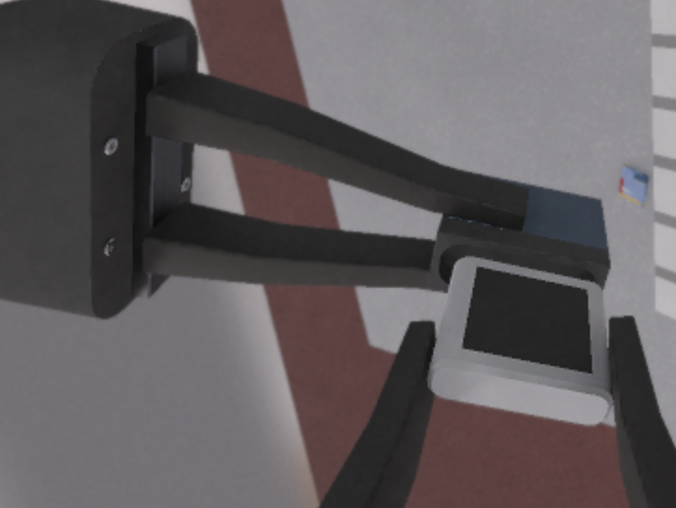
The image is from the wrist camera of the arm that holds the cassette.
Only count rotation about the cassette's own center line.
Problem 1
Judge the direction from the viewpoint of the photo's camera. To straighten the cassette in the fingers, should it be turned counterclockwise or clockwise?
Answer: Counterclockwise
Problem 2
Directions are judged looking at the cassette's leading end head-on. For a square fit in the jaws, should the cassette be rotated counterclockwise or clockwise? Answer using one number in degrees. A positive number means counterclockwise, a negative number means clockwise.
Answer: -16
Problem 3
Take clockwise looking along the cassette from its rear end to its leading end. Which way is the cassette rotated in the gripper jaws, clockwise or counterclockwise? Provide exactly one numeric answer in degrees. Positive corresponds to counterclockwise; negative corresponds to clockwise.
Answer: -16
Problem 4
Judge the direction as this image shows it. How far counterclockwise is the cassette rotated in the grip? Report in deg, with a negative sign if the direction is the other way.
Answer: -16
